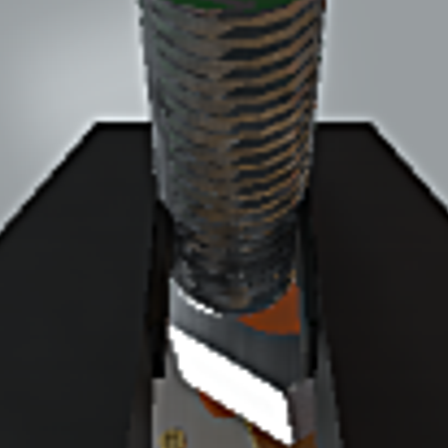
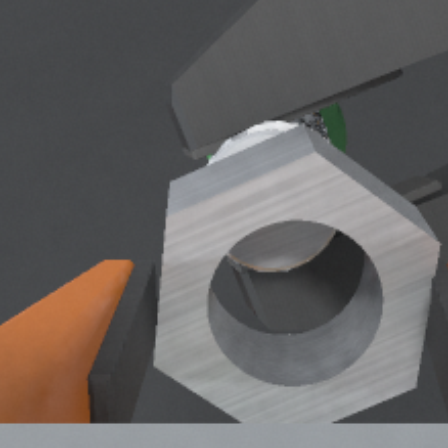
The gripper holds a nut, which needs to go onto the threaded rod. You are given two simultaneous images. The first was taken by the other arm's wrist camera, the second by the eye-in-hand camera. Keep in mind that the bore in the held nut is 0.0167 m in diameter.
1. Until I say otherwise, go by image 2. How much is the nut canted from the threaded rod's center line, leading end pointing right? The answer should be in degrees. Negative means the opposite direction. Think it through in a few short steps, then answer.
Leading end at (285, 261)
10 mm back along its center line: (292, 292)
If it were straight, that would be at (285, 284)
The difference has a component of 7.0 px right
At about 10.27 px/mm, that's 7.0 / 10.27 = 0.7 mm
Its rear end leans asin(0.7 / 10) = 4° that way, so its leading end points left
Final answer: -4
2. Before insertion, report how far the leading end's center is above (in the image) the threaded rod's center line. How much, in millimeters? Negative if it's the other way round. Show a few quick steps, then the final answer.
Leading end at (285, 261), threaded rod at (271, 202)
Gap along the axis ≈ 3.9 mm
Pushed straight on, it lands at (285, 253)
Its miss has a component of 50.8 px down in the image
Scale that way ≈ 9.08 px/mm
Offset = 50.8 / 9.08 = 5.6 mm
Final answer: -5.6
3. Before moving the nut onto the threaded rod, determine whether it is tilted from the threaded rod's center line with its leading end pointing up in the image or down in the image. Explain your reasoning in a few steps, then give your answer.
Leading end at (285, 261)
10 mm back along its center line: (292, 292)
If it were straight, that would be at (285, 284)
The difference has a component of 8.2 px down in the image
At about 9.94 px/mm, that's 8.2 / 9.94 = 0.8 mm
Its rear end leans asin(0.8 / 10) = 5° that way, so its leading end points up in the image
Final answer: Up
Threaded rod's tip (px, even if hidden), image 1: (233, 251)
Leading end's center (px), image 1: (283, 262)
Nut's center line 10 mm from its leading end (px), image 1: (289, 303)
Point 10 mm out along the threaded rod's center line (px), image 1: (233, 291)
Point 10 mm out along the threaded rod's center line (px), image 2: (270, 220)
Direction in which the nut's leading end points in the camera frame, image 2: [-0.07, -0.35, 0.93]
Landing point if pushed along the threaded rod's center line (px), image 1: (284, 246)
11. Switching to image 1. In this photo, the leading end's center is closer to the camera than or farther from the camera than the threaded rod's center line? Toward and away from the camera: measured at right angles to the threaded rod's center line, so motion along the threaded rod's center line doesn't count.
Farther
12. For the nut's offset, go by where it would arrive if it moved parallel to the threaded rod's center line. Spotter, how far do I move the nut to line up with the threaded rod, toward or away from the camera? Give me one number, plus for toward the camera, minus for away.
+0.9 mm
